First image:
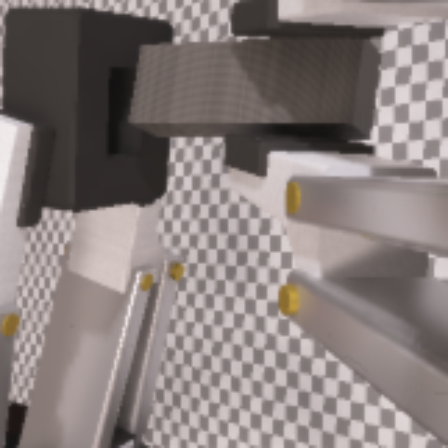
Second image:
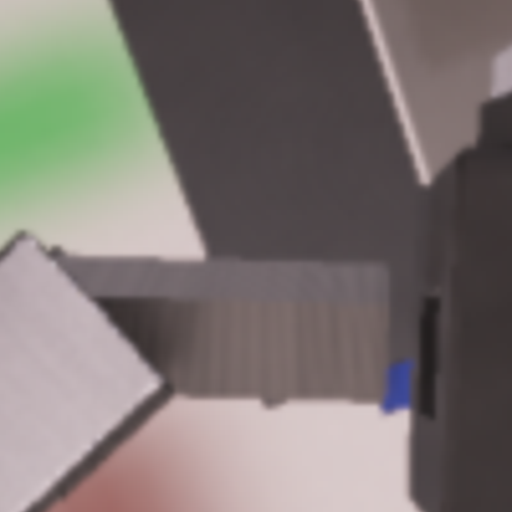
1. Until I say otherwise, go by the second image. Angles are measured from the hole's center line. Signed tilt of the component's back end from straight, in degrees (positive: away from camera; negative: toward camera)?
+3.3°
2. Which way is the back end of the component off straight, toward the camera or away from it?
Away from the camera, by 3.3°.
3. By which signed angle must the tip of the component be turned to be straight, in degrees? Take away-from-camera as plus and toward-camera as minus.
+3.3°
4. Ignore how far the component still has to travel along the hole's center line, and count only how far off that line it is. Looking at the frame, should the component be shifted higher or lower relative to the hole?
Lower
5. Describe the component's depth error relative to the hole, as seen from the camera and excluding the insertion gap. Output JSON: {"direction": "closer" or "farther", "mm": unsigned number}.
{"direction": "farther", "mm": 4.4}
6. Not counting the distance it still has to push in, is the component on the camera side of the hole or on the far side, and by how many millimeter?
On the far side, 4.4 mm.
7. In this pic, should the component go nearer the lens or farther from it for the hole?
Nearer
